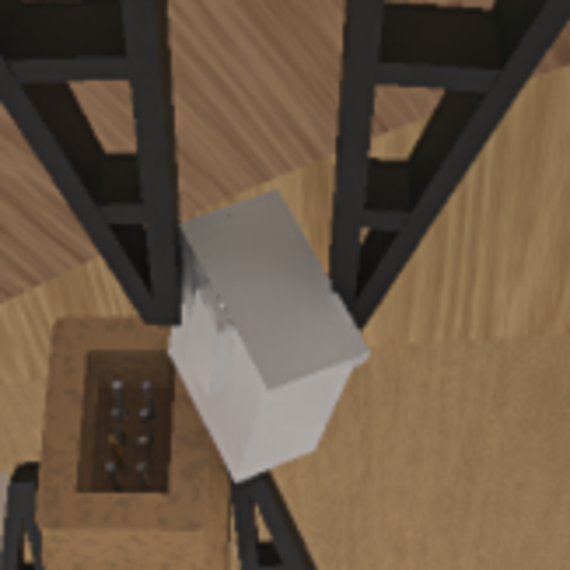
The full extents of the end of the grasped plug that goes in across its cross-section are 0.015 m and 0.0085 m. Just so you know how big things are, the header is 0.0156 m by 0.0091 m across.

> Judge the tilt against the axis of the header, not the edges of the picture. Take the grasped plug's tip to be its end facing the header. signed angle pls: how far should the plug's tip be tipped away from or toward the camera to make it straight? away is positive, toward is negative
-2°

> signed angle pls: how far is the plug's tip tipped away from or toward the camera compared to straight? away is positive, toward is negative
+2°

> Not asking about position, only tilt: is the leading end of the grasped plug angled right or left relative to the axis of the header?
left

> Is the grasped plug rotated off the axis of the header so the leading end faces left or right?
left

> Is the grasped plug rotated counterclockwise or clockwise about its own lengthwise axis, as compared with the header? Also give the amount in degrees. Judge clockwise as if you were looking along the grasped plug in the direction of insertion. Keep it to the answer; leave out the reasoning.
counterclockwise, 28°

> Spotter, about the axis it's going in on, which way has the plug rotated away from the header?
Counterclockwise

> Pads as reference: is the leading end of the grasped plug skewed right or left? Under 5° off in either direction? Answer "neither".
left

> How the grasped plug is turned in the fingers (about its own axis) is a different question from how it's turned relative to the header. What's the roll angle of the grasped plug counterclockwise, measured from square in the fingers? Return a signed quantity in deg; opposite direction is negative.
28

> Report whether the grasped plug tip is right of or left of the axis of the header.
right

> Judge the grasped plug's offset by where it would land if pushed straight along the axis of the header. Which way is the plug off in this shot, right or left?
It's off to the right.

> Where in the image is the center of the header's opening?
(126, 419)

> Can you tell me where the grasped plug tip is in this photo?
(240, 401)

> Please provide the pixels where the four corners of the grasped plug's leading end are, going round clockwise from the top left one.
(168, 353), (246, 322), (314, 451), (235, 484)

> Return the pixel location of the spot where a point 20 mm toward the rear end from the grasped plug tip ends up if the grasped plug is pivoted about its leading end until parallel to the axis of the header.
(236, 303)

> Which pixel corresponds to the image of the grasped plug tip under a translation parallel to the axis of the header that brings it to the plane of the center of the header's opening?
(241, 413)

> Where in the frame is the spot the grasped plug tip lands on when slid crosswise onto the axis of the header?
(123, 408)
